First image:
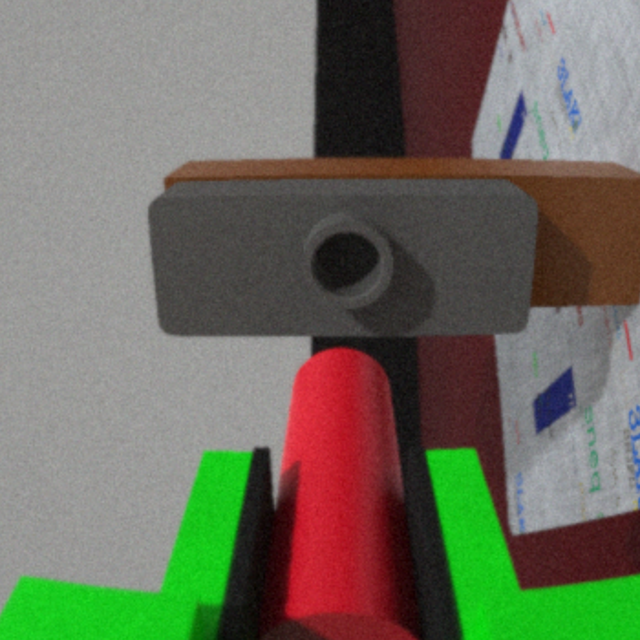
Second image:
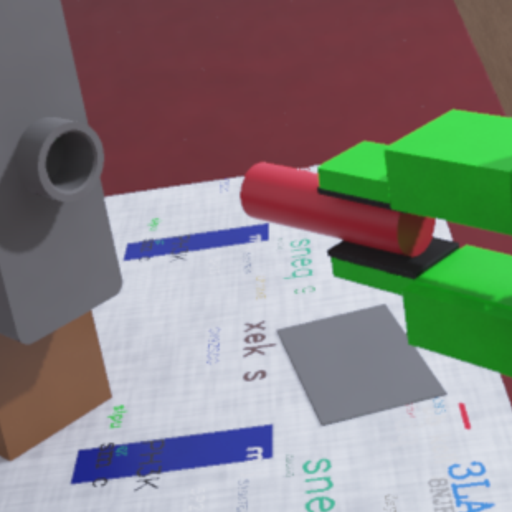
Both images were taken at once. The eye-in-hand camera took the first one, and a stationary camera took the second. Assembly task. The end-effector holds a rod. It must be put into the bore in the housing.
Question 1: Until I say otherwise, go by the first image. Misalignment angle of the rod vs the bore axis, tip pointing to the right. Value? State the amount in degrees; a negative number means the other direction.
0.3

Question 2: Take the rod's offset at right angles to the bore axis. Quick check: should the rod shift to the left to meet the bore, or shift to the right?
It should shift to the right.

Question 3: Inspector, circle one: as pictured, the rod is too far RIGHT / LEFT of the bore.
Left

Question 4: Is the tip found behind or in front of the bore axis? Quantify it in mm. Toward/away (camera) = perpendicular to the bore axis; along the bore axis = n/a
In front, 5 mm
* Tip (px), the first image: [341, 391]
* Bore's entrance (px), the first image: [347, 266]
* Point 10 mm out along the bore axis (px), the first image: [348, 277]
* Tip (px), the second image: [260, 191]
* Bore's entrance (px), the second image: [71, 161]
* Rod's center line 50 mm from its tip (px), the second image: [396, 220]
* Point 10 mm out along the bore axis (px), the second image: [90, 166]
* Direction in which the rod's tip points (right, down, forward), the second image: [-0.71, -0.15, 0.69]
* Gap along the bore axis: 84 mm
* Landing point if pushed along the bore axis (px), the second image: [81, 151]
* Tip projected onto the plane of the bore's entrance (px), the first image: [340, 250]
